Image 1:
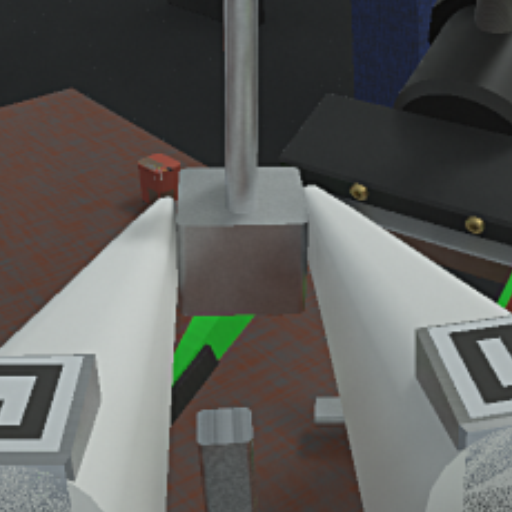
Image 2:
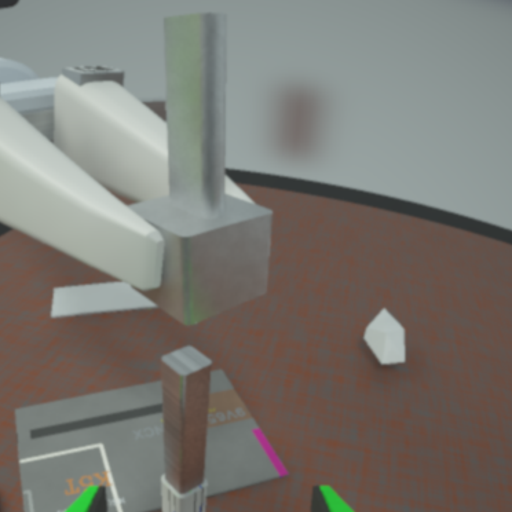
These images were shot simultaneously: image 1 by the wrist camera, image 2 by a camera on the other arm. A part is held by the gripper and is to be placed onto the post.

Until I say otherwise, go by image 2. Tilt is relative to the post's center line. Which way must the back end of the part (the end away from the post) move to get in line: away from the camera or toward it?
Away from the camera

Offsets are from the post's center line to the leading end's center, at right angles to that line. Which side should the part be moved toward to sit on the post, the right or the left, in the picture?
left

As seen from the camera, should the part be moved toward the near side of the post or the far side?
far

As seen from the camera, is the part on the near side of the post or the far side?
near

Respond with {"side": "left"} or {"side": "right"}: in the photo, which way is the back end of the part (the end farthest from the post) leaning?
{"side": "left"}

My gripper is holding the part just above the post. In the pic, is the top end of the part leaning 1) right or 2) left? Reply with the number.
2

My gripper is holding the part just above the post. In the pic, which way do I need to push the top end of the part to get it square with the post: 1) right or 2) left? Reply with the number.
1
